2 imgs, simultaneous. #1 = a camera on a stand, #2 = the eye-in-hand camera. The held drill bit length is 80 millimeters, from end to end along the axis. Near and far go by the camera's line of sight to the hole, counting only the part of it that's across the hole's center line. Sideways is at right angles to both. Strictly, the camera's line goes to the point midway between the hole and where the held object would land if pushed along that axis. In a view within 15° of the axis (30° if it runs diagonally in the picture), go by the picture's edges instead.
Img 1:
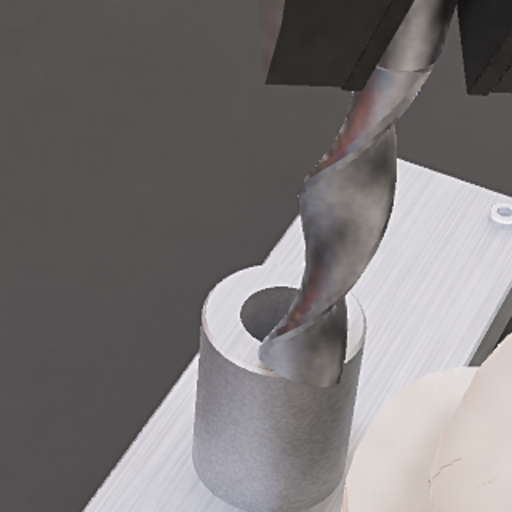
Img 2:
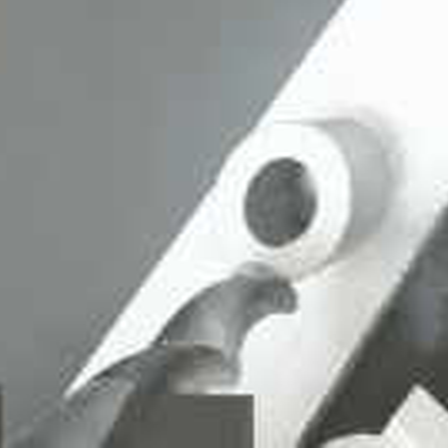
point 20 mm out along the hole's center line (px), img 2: (217, 219)
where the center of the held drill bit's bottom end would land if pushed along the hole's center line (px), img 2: (269, 286)
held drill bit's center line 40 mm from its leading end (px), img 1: (379, 79)
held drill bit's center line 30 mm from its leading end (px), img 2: (173, 379)
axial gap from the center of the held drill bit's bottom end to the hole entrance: 1.0 mm
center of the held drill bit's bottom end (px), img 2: (266, 287)
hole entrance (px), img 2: (280, 201)
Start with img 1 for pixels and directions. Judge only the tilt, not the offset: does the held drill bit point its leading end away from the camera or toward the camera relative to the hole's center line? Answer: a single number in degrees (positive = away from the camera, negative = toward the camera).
3.1
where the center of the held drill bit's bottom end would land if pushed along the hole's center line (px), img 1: (297, 374)
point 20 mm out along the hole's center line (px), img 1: (301, 175)
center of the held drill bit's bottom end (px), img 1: (298, 367)
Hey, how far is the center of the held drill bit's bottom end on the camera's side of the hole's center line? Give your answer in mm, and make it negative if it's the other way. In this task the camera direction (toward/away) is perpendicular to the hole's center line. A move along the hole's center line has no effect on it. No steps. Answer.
8.6
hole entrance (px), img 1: (284, 316)
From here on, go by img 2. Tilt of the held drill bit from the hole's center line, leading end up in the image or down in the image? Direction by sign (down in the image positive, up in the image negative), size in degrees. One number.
-5.8
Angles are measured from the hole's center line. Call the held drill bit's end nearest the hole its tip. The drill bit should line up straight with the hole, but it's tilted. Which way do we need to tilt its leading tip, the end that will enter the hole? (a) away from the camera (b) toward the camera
b
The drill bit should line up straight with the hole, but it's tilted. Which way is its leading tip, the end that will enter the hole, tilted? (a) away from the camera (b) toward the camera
a
